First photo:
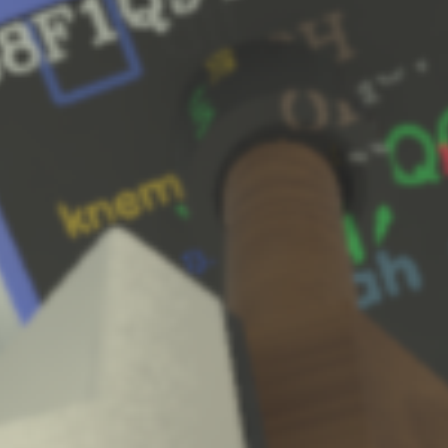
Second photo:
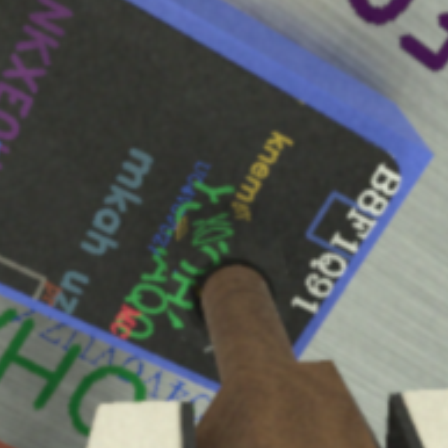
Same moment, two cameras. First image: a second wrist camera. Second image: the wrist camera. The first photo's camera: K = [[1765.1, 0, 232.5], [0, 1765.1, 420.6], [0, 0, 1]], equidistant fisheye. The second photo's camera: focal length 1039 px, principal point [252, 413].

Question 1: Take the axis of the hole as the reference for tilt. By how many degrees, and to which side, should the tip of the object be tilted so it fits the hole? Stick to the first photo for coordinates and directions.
5° to the left

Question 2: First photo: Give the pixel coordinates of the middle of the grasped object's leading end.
[281, 195]

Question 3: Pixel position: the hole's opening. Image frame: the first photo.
[290, 192]

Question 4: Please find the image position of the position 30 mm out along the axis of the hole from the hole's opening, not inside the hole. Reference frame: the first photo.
[338, 328]

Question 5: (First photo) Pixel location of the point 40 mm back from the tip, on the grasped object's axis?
[301, 397]

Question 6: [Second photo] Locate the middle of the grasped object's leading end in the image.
[235, 297]

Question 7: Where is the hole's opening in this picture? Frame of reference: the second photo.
[230, 300]

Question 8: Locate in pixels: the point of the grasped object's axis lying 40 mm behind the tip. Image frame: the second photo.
[272, 411]

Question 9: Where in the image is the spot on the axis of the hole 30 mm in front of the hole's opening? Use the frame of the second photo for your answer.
[243, 392]

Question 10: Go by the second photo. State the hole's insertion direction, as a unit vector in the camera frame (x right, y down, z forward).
[-0.08, -0.52, 0.85]

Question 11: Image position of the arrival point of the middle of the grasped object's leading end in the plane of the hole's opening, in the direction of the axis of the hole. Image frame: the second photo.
[234, 296]

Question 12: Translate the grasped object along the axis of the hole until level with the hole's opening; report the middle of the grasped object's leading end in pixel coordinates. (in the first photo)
[280, 192]
